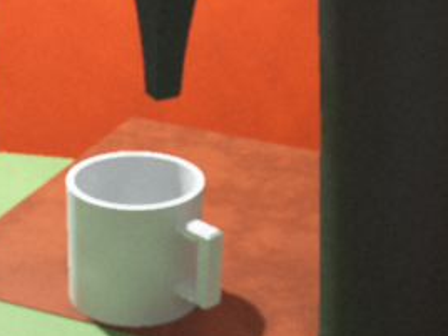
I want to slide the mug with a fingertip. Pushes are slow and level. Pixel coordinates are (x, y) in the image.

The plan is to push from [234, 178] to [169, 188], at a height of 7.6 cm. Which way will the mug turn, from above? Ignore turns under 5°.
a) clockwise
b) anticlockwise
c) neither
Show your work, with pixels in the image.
In the image, it goes mostly left.
The center of mass is at [141, 250]. Projected to the push's height, it's at [141, 191].
The push's line passes through the center of mass.
Pushing left, through the center of mass, slides it with almost no turn.
Answer: c
